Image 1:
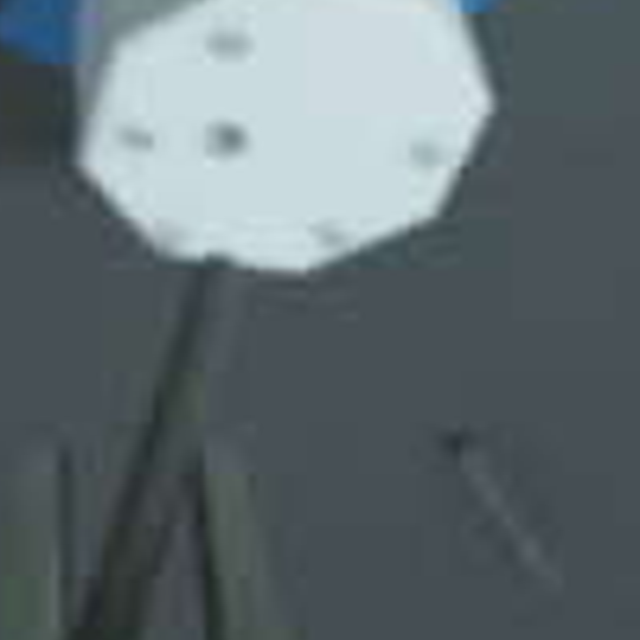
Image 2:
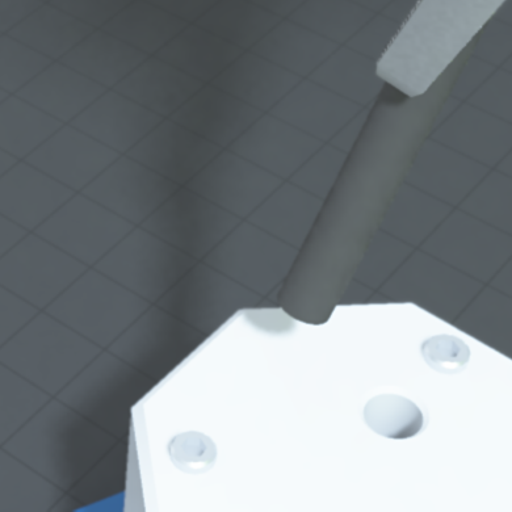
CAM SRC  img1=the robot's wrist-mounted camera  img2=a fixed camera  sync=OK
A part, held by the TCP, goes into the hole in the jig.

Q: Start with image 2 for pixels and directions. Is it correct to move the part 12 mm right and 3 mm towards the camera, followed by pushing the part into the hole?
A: Not yet. Swing the part's back end 14 degrees left and 13 degrees towards the camera, pivoting on its leading end. Then make that move, and push it straight in.

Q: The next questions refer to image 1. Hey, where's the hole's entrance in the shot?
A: [221, 144]

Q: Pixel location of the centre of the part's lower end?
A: [220, 270]

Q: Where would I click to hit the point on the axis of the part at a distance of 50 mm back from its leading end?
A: [130, 561]

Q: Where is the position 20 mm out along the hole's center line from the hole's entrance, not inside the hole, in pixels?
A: [235, 264]

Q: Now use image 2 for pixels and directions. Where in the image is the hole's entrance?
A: [393, 412]

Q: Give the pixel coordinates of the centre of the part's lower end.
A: [303, 306]

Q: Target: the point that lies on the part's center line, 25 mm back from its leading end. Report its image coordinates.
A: [399, 121]

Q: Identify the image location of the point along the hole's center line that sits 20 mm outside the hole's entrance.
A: [422, 286]

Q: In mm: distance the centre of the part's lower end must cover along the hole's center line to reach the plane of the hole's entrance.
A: 11 mm

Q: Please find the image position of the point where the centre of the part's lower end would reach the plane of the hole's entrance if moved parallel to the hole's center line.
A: [292, 370]

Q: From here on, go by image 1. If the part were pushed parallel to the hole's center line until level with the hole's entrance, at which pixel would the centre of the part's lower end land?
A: [214, 209]
